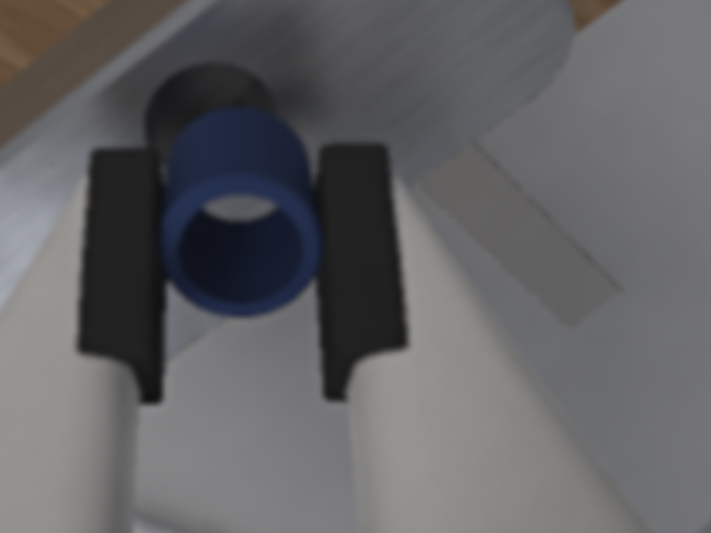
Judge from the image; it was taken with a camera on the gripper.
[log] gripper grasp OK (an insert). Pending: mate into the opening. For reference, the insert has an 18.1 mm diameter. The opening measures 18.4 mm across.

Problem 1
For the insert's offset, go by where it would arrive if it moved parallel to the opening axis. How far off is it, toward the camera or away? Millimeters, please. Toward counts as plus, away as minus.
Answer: -1.4 mm
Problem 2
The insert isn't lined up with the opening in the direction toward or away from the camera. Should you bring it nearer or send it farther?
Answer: Nearer
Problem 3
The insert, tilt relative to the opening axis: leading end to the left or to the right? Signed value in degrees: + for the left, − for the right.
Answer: -6
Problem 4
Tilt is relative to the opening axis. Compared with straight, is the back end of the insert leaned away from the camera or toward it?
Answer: Toward the camera
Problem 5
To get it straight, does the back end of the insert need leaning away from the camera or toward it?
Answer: Away from the camera
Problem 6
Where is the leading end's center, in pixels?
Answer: (239, 172)
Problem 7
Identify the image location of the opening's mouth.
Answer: (211, 123)
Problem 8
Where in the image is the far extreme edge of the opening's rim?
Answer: (223, 179)
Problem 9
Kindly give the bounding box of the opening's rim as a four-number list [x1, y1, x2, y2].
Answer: [143, 62, 278, 181]
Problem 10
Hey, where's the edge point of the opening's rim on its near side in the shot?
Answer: (198, 63)
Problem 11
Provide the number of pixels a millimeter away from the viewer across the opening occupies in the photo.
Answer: 6.4
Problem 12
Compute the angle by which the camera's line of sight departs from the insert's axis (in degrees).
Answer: 29°
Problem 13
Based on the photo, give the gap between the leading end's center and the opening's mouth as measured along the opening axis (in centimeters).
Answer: 1.11 cm
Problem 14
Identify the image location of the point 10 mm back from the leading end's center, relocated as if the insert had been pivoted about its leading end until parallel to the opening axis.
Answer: (249, 219)
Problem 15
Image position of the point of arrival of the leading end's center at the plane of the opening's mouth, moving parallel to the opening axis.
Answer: (229, 128)
